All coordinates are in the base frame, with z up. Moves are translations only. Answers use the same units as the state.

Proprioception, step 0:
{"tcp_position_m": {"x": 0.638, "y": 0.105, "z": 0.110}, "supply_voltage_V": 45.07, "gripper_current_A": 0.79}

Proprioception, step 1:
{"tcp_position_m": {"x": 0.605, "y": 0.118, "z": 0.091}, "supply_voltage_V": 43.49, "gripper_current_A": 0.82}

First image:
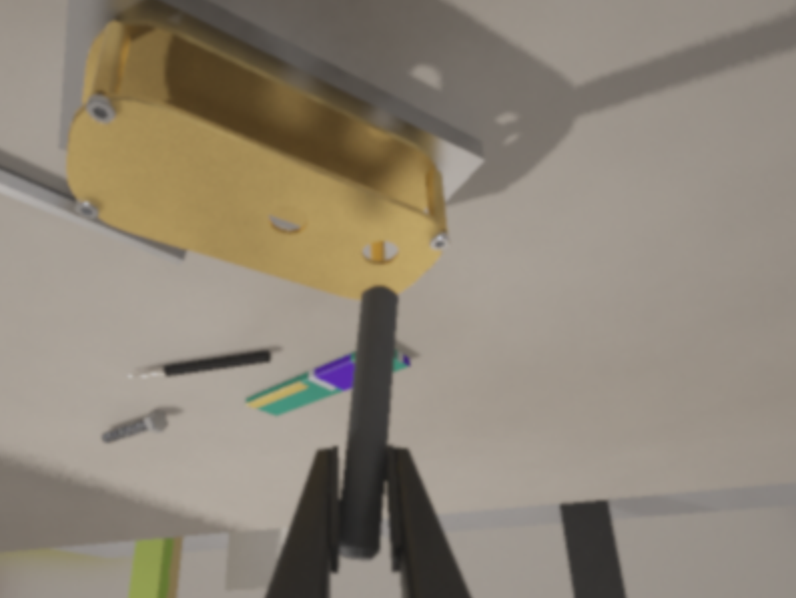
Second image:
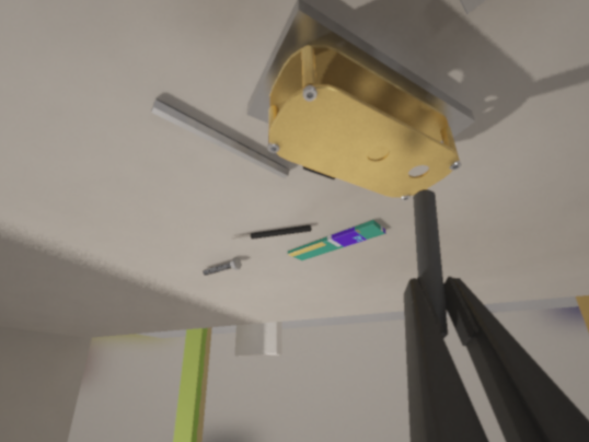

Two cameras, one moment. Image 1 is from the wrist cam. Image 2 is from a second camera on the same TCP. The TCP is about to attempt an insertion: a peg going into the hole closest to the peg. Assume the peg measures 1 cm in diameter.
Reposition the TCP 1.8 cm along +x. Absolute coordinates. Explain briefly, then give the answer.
Now at {"x": 0.605, "y": 0.118, "z": 0.091}
Move by {"x": 0.018, "y": 0.000, "z": 0.000}
x: 0.605 + 0.018 = 0.623
y: 0.118 + 0.000 = 0.118
z: 0.091 + 0.000 = 0.091
Final answer: {"x": 0.623, "y": 0.118, "z": 0.091}
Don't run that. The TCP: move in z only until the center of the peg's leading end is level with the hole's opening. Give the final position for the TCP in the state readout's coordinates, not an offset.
{"x": 0.605, "y": 0.118, "z": 0.077}
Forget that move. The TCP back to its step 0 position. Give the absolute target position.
{"x": 0.638, "y": 0.105, "z": 0.110}
